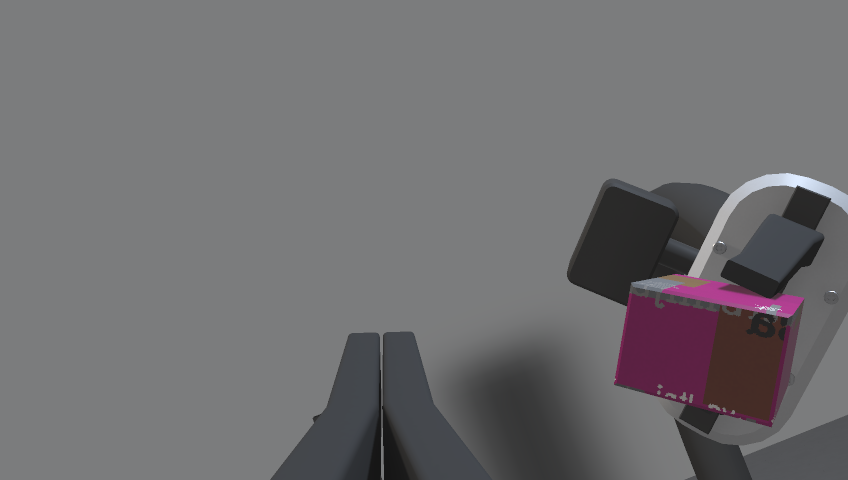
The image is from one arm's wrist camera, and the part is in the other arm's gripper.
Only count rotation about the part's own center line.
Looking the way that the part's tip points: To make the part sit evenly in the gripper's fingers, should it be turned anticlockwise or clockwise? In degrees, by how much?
anticlockwise, 15.3 degrees

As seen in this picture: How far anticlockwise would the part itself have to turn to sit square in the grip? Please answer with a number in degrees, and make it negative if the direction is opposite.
-15.3

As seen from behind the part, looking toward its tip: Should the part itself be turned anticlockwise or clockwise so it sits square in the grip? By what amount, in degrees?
anticlockwise, 15.3 degrees

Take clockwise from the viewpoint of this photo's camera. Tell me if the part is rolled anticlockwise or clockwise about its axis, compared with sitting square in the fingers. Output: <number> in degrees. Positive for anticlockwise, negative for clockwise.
+15.3

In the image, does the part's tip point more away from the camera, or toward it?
toward
